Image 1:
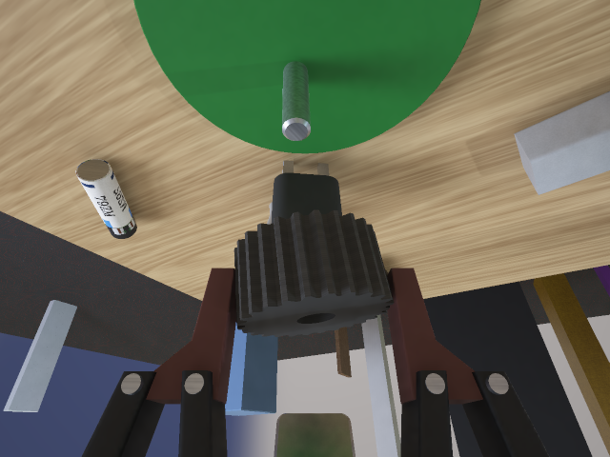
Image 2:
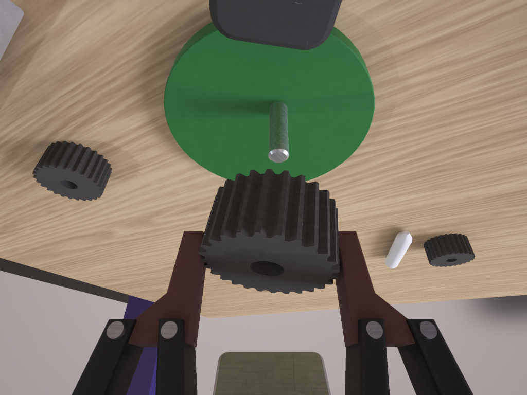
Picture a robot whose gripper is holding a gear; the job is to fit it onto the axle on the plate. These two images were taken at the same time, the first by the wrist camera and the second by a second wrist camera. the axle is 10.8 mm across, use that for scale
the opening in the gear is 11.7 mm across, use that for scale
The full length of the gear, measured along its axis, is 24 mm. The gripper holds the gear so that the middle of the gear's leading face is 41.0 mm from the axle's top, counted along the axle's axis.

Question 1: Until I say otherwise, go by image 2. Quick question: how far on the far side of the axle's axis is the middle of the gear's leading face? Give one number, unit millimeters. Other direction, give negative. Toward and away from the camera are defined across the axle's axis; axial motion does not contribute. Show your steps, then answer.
Image 2: leading end at (275, 211), axle at (278, 157)
Image 1: leading end at (305, 247), axle at (296, 131)
Let g be the gap along the axis, d the offset away from image 2's camera, and s the offset to the right in image 2
s ≈ -1.7 mm
In image 2 it looks 20.7 mm out along the axis: 0.75 g + 0.66 d + 0.01 s = 20.7
In image 1 it looks 37.7 mm out along the axis: 0.64 g - 0.77 d + 0.04 s = 37.7
Solving: g = 40.9 mm, d = -15.1 mm
Answer: -15.1

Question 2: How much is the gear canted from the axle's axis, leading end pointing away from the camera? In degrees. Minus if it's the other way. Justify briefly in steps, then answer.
If it were straight, the gear would be seen about 59° from end-on
It's seen about 55° from end-on
Its back end leans 59 - 55 = 4° closer to the camera, so its leading end points farther from the camera
Answer: 4

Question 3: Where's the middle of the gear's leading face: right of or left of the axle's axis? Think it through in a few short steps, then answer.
Leading end at (275, 211), axle at (278, 157)
Gap along the axis ≈ 41.0 mm
Pushed straight on, it lands at (275, 136)
Its miss has a component of 3.3 px left
Scale that way ≈ 2.02 px/mm
Offset = 3.3 / 2.02 = 1.6 mm
Answer: left
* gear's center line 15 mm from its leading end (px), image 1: (311, 290)
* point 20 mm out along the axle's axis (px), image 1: (297, 171)
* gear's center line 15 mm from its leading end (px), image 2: (270, 245)
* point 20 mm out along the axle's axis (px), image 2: (278, 189)
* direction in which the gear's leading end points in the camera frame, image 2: [0.14, -0.78, 0.61]
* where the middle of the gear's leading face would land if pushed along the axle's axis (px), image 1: (302, 160)

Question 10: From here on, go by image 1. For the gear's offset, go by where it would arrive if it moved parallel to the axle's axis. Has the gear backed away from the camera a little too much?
Yes

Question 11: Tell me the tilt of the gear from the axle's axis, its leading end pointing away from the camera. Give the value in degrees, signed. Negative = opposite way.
-4

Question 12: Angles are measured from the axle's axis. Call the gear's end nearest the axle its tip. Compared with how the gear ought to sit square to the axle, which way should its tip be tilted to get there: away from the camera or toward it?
Away from the camera
